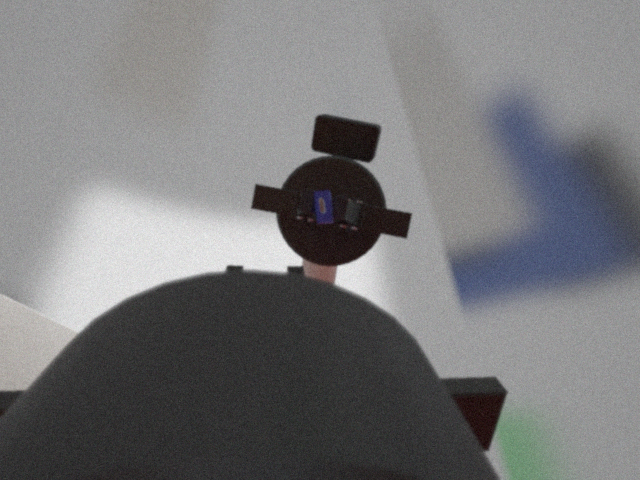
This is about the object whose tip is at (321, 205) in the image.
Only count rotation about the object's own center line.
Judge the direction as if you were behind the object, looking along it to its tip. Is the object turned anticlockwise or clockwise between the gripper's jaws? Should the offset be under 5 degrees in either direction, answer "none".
clockwise

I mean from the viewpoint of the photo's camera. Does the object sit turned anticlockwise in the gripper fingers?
yes
